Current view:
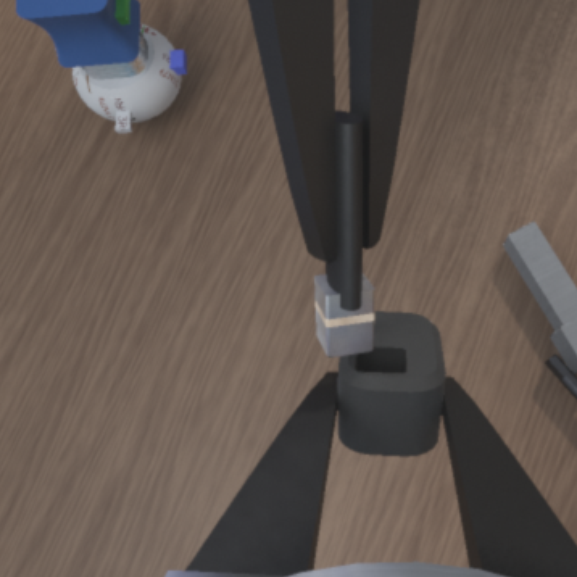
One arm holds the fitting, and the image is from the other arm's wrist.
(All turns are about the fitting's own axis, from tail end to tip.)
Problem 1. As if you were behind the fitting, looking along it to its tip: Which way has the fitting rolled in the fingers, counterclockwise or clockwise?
Clockwise
